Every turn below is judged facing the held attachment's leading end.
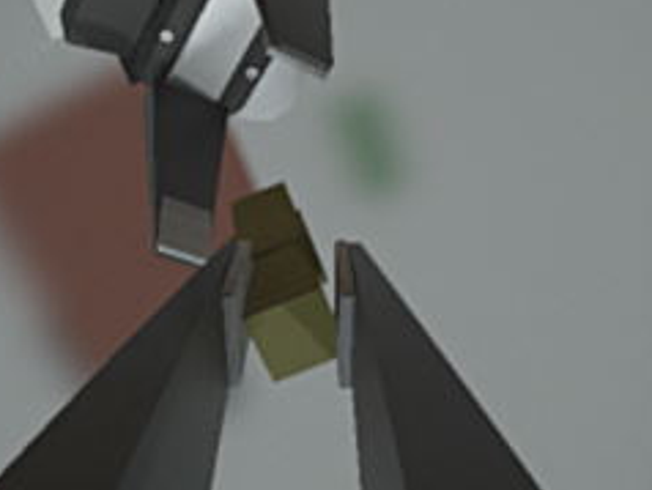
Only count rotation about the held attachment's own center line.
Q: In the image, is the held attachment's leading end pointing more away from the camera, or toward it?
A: Away
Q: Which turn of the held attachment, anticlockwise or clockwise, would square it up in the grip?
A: Anticlockwise
